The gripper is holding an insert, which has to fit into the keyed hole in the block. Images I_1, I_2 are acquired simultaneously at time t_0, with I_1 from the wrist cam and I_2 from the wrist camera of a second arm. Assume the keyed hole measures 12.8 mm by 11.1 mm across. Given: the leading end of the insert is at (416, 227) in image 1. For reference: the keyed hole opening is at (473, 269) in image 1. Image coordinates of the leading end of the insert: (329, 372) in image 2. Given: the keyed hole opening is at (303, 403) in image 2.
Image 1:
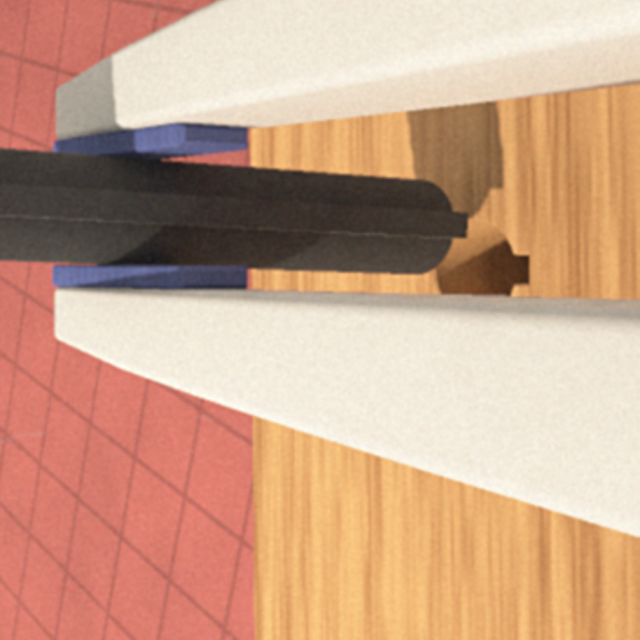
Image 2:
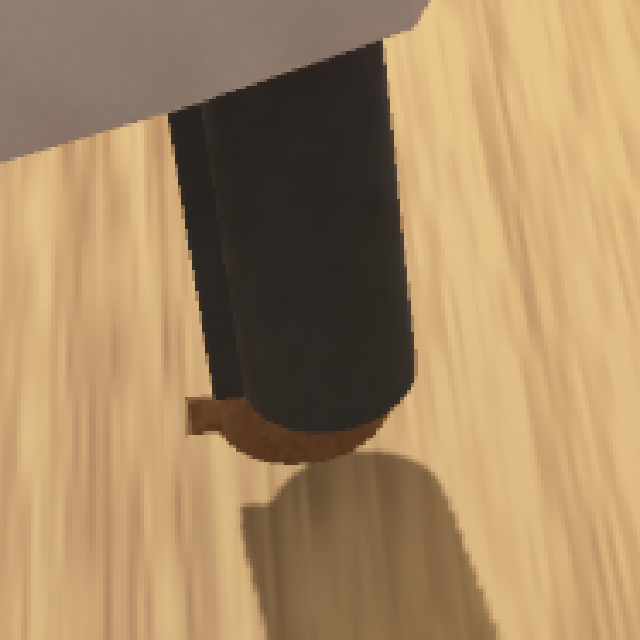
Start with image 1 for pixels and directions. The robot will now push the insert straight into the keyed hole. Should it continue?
Not yet. Move the insert 5 mm toward the bottom of the picture and 2 mm to the near side. Then guide it straight in.
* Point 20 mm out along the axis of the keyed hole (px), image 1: (332, 269)
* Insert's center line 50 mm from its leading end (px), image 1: (19, 205)
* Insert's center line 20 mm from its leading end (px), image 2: (296, 113)
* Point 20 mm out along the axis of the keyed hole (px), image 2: (272, 151)
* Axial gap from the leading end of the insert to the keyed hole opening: 6 mm
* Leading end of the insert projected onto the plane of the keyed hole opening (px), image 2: (338, 449)
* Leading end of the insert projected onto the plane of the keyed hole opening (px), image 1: (459, 227)
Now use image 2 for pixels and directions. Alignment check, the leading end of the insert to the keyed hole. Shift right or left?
Left
